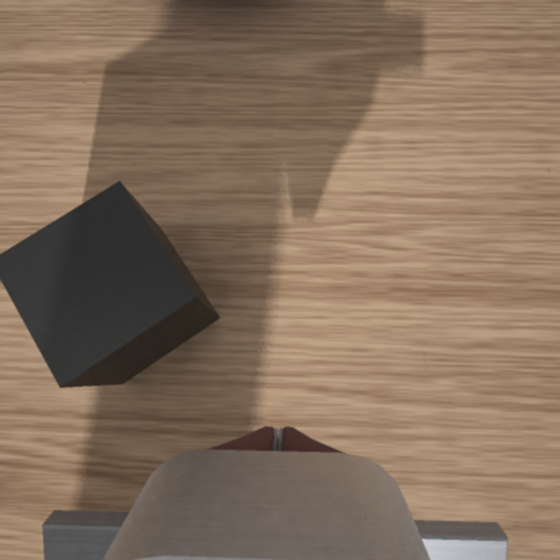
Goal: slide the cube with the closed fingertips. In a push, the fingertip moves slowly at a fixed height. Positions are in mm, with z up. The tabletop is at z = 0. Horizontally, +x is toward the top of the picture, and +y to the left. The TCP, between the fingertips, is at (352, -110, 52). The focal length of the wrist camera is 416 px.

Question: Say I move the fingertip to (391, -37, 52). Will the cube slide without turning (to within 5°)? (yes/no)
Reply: no

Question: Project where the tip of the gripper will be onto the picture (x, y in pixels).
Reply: (82, 335)

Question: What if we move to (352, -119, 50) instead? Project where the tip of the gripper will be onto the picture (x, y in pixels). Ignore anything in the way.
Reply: (304, 447)

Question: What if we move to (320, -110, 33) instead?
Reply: (279, 527)
